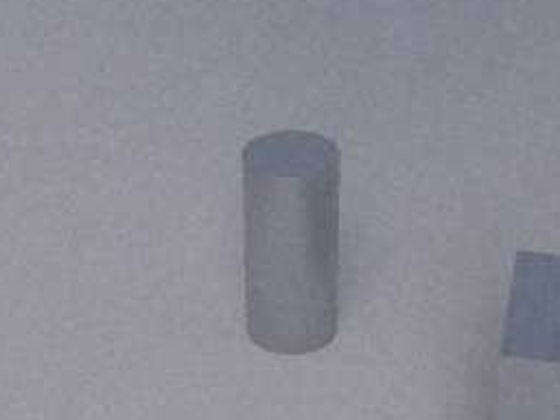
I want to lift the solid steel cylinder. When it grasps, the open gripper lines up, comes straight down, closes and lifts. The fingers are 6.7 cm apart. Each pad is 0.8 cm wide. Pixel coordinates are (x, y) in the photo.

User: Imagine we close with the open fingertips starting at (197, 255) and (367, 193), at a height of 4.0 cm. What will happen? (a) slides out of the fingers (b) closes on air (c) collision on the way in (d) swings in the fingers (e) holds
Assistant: e
